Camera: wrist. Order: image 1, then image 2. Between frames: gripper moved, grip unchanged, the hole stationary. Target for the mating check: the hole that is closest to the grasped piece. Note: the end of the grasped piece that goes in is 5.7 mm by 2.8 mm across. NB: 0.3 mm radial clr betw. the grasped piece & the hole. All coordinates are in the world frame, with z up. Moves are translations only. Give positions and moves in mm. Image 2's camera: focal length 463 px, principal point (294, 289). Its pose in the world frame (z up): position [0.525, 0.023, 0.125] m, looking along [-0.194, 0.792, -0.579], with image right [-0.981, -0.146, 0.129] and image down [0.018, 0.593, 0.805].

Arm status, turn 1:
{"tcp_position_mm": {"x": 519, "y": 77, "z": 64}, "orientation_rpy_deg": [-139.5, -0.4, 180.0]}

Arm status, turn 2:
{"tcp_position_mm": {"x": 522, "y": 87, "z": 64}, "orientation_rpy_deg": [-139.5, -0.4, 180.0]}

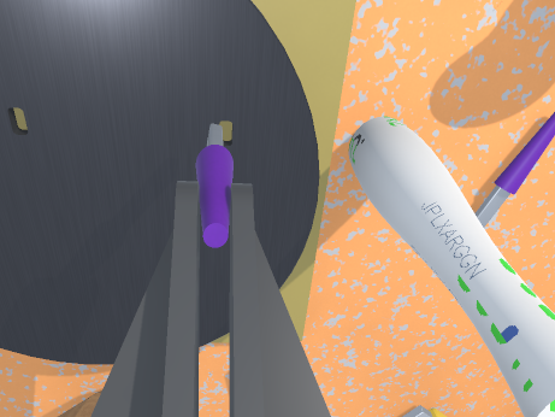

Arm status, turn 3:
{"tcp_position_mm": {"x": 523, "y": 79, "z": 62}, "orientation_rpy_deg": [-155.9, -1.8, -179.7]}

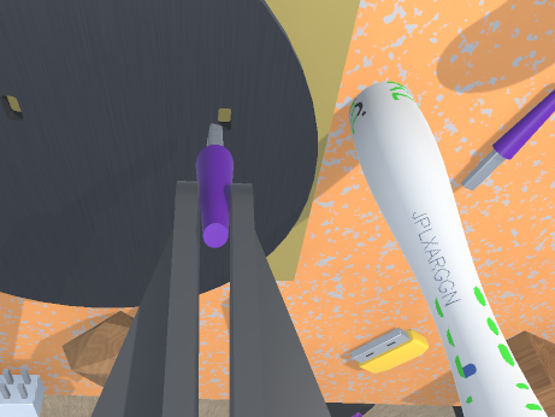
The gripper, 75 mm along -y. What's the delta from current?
{"x": 0, "y": -75, "z": 0}

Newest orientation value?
[-155.9, -1.8, -179.7]
